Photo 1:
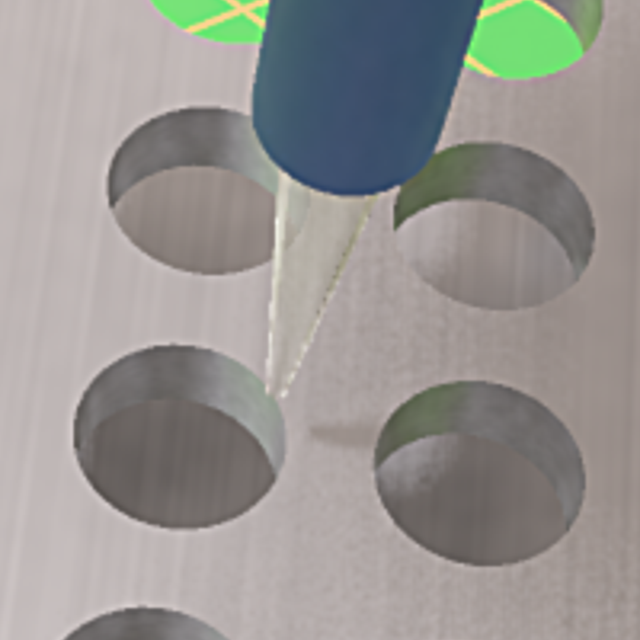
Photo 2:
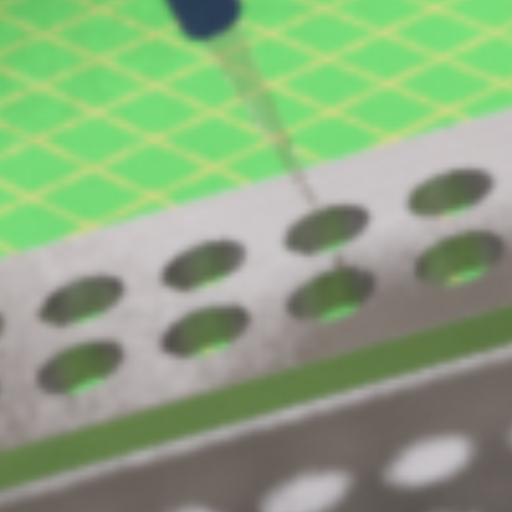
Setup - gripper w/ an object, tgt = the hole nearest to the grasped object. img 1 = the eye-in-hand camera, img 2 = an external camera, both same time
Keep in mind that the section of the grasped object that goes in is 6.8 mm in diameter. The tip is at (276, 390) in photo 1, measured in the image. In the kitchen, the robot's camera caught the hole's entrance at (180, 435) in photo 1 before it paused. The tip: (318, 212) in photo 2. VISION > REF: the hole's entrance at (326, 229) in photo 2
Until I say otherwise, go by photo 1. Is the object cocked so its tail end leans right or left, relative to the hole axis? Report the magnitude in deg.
right, 1°
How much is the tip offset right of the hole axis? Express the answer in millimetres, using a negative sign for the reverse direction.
5.9
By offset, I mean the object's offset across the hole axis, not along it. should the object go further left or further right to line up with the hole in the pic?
further left
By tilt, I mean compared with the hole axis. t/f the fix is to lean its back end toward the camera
false
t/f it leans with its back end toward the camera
true
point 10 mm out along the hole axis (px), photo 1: (190, 356)
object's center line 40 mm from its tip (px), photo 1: (353, 86)
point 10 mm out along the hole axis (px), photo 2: (307, 176)
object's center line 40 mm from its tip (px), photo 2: (206, 5)
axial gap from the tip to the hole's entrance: 6.5 mm
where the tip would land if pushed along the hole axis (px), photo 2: (330, 246)
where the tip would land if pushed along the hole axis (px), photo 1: (267, 440)
